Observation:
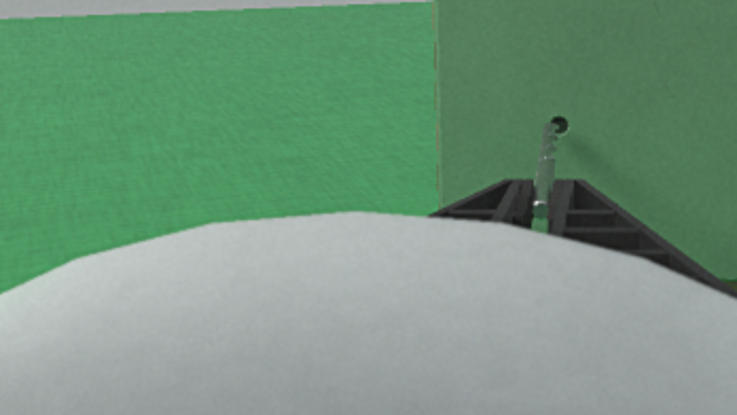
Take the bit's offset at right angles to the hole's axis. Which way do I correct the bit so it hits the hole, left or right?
right
